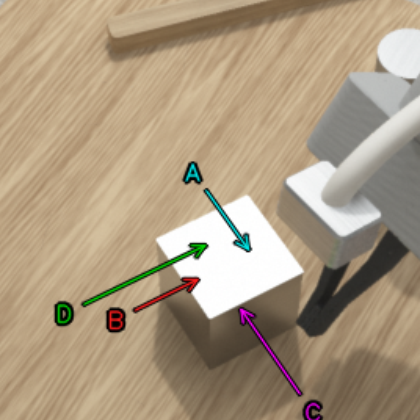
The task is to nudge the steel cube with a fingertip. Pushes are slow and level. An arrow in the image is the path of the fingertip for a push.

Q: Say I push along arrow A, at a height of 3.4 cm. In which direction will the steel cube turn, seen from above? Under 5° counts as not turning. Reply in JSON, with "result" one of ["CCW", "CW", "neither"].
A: {"result": "CW"}
